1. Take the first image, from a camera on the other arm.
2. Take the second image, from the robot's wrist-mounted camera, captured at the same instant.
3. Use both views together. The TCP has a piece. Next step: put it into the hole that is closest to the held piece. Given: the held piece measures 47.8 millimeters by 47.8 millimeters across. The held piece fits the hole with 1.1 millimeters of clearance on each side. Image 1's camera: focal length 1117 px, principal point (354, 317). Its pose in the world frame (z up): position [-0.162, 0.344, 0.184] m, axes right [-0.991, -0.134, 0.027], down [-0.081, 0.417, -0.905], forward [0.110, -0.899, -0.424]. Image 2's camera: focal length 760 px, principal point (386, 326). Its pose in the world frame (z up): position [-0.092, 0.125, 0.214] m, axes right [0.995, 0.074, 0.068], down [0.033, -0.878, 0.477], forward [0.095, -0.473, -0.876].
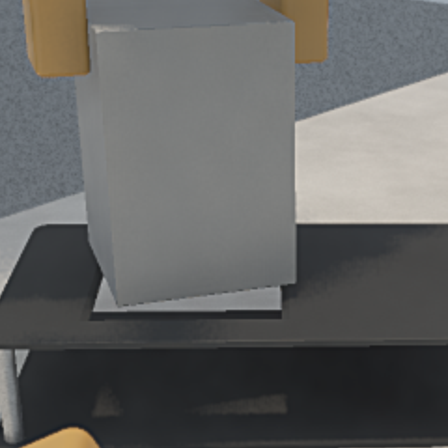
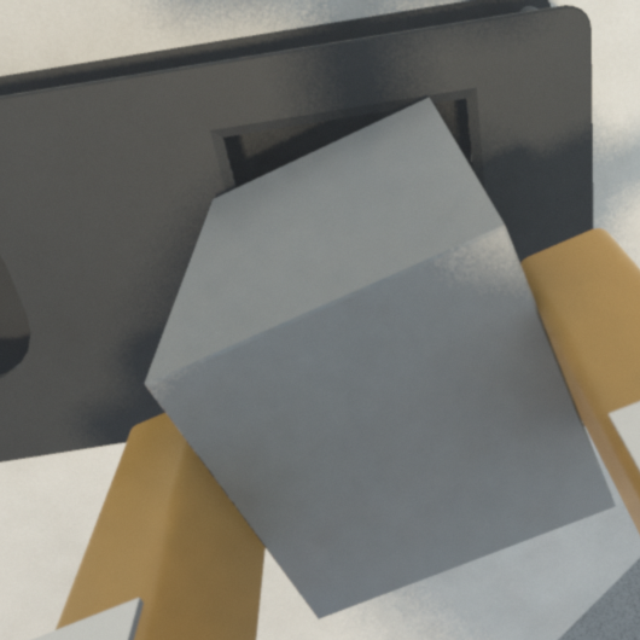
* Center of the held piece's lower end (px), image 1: (188, 262)
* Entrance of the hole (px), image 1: (190, 278)
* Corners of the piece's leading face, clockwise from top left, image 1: (89, 242), (247, 225), (295, 284), (117, 307)
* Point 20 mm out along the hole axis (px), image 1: (188, 211)
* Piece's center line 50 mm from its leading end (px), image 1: (179, 85)
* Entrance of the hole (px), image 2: (364, 233)
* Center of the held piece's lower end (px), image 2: (369, 248)
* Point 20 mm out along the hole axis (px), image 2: (368, 271)
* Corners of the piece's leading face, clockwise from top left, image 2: (213, 198), (428, 96), (510, 294), (318, 376)
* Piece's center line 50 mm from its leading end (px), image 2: (387, 372)
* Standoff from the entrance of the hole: 4 mm
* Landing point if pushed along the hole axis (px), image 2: (368, 241)
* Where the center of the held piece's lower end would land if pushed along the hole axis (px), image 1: (188, 275)
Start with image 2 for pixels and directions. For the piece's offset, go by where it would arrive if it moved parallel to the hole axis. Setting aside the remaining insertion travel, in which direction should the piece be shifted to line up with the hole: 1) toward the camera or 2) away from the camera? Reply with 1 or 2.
1
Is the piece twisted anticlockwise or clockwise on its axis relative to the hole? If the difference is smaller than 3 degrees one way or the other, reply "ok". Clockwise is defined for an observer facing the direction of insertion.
Anticlockwise
